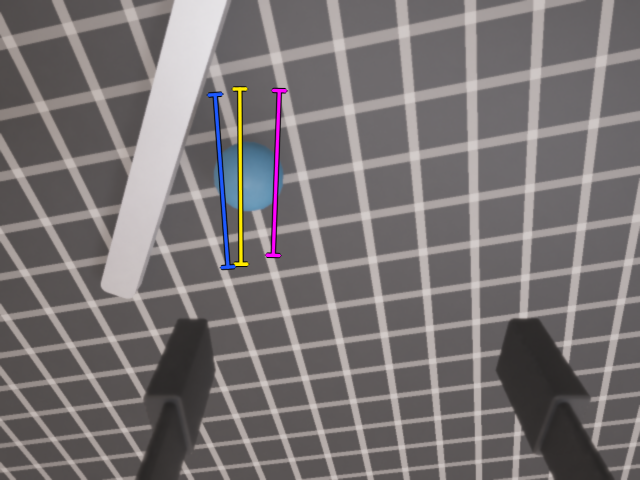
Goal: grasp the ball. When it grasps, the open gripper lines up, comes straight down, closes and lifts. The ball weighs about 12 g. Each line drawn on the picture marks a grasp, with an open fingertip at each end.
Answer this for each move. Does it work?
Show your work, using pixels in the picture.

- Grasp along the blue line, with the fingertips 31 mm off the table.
Open fingertips: (228, 267) and (215, 94)
Way in: clear.
The fingers overlap it by 2 mm from their tips.
They meet a corner or a slope.
That's too steep for friction to hold.
Answer: No.
